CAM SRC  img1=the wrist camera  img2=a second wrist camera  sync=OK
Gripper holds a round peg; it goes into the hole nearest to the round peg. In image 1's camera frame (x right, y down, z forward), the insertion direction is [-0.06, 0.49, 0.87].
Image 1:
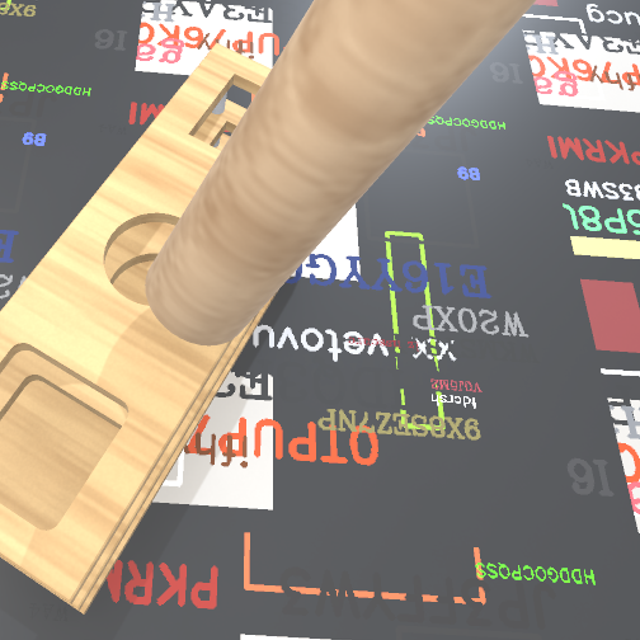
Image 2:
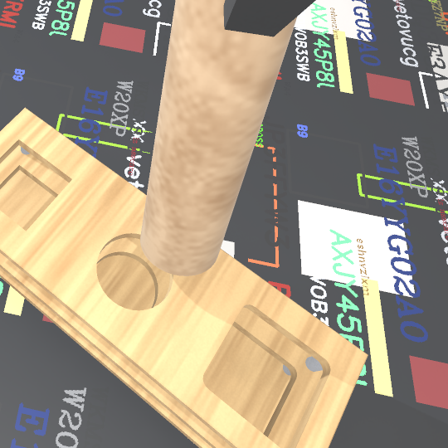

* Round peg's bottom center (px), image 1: [197, 295]
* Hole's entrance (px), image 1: [156, 258]
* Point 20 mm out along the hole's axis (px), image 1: [158, 216]
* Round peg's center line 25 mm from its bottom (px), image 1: [242, 235]
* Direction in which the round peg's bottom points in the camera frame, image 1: [-0.37, 0.56, 0.74]
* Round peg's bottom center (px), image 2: [178, 243]
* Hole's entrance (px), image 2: [134, 270]
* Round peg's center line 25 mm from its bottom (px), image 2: [190, 193]
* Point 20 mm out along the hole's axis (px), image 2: [147, 253]
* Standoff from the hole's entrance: 6.5 mm
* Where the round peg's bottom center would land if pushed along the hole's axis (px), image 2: [173, 249]
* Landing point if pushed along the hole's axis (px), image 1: [196, 307]
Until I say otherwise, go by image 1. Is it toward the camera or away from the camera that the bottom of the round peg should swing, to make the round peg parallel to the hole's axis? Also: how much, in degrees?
9° away
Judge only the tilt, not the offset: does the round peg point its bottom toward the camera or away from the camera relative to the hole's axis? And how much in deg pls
9° toward
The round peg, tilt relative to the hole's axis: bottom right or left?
Left
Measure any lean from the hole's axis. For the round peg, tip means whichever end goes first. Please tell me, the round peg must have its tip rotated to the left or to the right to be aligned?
To the right.
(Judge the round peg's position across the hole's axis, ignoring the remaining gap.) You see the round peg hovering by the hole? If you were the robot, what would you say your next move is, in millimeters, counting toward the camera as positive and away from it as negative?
-12.5 mm
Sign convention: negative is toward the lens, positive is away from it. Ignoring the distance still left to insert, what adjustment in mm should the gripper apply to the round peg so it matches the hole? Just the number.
12.5
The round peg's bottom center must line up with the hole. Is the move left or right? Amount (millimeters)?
10.8 mm left
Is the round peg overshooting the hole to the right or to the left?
right
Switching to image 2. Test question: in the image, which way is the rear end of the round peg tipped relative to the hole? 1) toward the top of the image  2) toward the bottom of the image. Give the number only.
1
